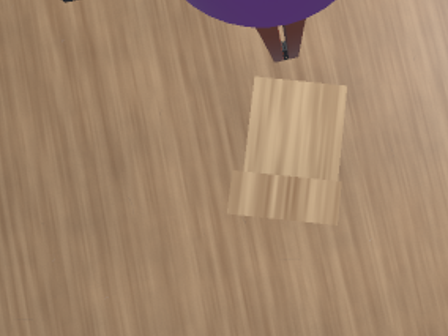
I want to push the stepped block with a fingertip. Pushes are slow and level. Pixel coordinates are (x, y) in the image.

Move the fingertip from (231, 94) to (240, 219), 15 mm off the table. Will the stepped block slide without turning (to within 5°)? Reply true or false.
false

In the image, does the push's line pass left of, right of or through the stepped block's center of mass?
Left of it

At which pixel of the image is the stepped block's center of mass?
(290, 172)

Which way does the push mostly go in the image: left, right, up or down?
down
